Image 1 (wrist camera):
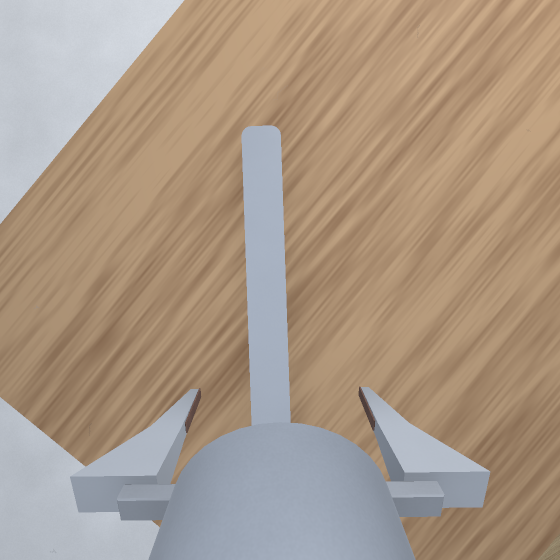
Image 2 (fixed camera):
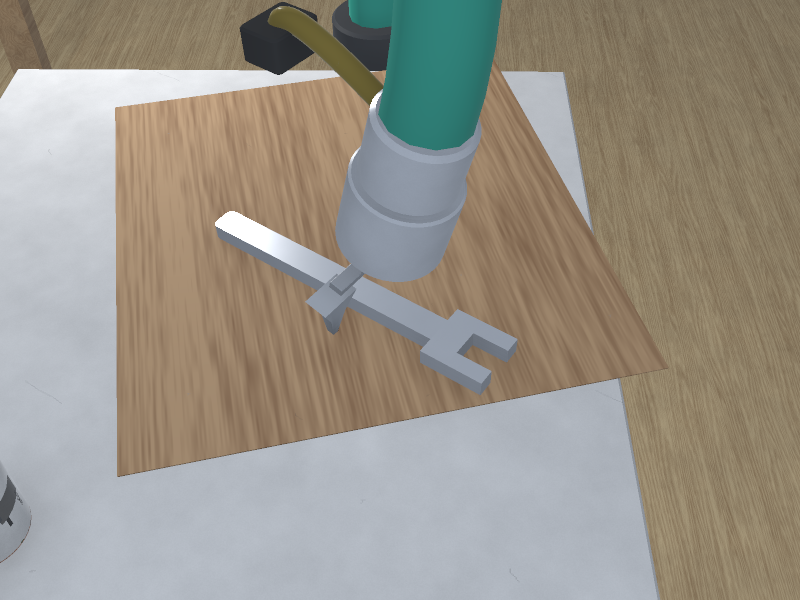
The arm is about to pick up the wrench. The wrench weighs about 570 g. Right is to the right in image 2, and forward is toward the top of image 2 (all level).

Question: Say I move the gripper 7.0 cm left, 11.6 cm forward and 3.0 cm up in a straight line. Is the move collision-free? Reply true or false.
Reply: true
